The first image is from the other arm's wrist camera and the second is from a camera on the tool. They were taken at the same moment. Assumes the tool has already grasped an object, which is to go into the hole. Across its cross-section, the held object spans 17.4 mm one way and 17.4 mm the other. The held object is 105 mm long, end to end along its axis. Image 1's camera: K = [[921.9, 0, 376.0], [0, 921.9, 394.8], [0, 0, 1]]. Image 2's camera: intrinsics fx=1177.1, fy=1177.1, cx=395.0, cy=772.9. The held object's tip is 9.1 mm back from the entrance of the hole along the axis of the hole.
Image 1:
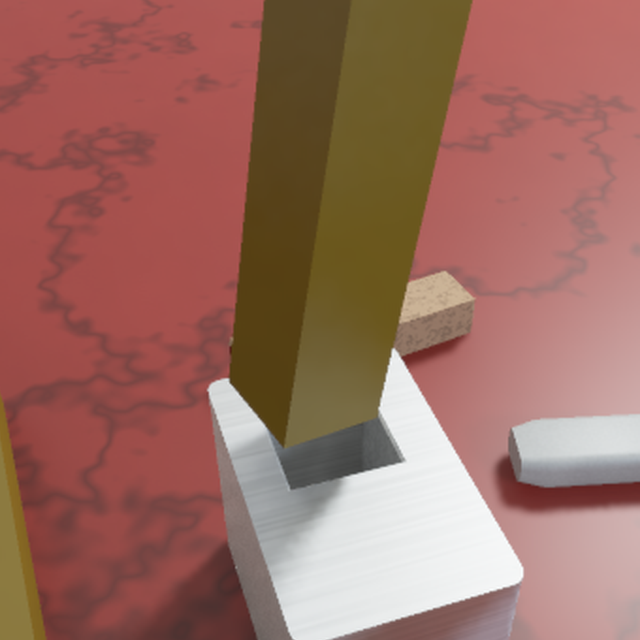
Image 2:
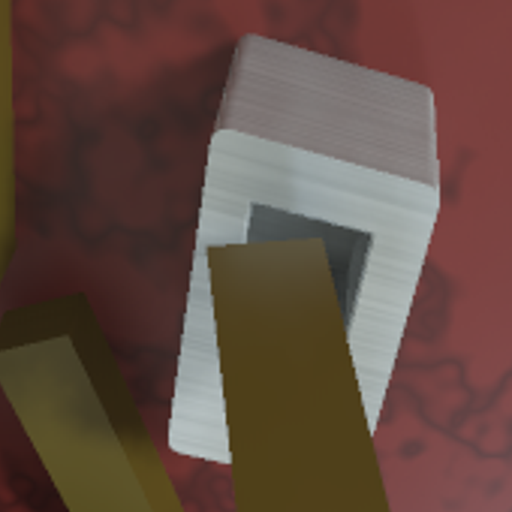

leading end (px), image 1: (302, 399)
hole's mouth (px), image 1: (329, 434)
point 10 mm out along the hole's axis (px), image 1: (329, 390)
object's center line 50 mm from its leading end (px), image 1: (350, 98)
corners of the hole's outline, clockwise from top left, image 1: (260, 409), (364, 386), (402, 460), (290, 488)
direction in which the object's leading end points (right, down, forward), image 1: [-0.17, 0.77, 0.62]
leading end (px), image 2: (268, 297)
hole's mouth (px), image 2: (299, 277)
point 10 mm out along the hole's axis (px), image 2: (296, 307)
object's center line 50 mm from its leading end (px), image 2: (303, 492)
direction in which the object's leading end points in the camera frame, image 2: [-0.16, -0.76, 0.63]
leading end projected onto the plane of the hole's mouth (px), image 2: (273, 269)
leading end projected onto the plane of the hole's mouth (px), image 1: (304, 439)
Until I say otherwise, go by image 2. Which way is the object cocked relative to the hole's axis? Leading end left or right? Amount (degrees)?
left, 9 deg
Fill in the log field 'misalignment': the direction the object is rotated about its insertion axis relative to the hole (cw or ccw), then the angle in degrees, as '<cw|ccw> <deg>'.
ccw 15
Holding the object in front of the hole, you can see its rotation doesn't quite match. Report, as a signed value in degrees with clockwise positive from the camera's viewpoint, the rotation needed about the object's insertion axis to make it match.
+15 degrees
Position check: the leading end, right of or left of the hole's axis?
left
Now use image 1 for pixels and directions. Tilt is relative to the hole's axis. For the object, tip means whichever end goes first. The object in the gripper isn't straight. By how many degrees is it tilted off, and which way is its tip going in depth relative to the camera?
3°, tip toward the camera
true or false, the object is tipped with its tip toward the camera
true
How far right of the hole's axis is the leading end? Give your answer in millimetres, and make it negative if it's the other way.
-4.3
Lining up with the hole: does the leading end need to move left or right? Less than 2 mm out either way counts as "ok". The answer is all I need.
right
